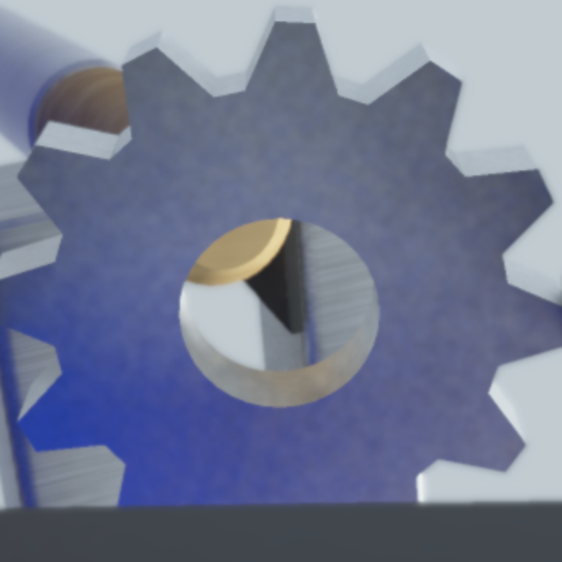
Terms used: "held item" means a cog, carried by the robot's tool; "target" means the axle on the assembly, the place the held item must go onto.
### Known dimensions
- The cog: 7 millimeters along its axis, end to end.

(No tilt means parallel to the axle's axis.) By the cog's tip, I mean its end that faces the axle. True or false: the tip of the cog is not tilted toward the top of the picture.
False
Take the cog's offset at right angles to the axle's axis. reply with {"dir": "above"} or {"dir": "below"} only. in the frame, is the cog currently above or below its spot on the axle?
{"dir": "below"}
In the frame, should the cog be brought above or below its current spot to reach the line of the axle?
Above
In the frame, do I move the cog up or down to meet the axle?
up
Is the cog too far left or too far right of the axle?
right
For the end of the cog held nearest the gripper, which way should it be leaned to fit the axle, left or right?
right
